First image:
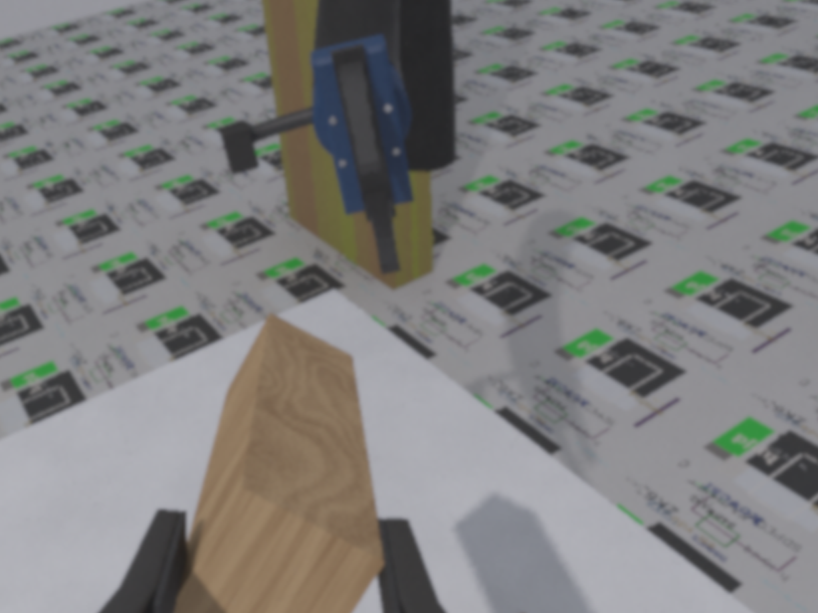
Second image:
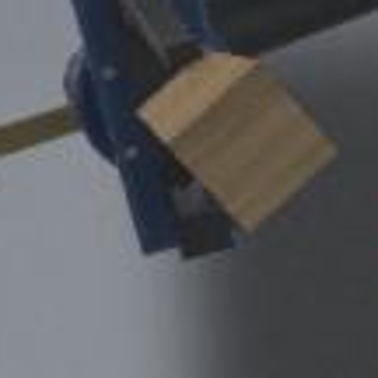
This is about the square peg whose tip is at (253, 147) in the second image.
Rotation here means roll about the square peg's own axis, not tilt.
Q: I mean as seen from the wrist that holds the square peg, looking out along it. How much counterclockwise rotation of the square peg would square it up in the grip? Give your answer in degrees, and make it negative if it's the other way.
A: 27.4
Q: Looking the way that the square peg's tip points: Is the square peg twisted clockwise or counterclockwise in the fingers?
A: Clockwise
